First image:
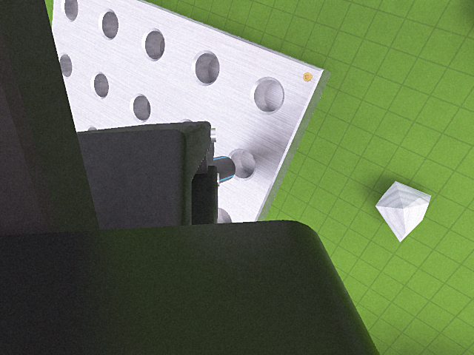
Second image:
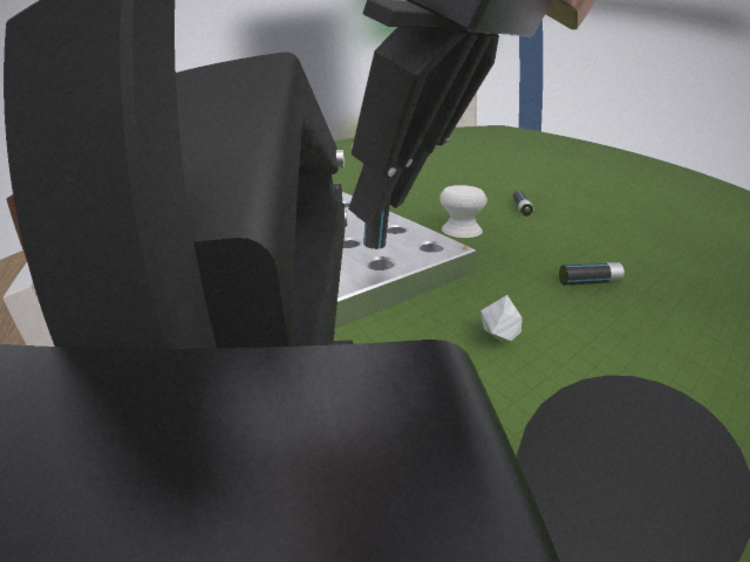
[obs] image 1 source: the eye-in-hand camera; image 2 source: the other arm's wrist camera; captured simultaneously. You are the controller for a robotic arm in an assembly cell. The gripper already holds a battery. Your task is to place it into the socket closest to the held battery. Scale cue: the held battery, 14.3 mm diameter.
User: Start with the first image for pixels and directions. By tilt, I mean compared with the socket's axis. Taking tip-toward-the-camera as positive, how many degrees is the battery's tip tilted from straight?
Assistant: -7.4 degrees
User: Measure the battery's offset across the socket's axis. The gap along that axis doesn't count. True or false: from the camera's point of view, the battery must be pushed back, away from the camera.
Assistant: False
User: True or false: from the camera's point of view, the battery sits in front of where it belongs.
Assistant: False
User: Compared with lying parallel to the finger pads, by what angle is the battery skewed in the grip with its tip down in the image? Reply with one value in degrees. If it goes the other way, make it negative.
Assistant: 12.4
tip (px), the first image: (224, 168)
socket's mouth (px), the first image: (240, 165)
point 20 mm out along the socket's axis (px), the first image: (222, 172)
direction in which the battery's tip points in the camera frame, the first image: [0.40, -0.14, 0.90]
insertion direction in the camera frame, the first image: [0.50, -0.22, 0.84]
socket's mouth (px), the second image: (380, 263)
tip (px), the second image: (374, 244)
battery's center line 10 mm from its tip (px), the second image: (375, 230)
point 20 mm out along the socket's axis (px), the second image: (379, 234)
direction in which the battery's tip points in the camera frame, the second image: [-0.08, 0.87, 0.49]
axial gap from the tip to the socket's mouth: 12 mm
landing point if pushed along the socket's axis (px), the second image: (375, 261)
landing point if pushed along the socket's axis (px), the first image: (234, 164)
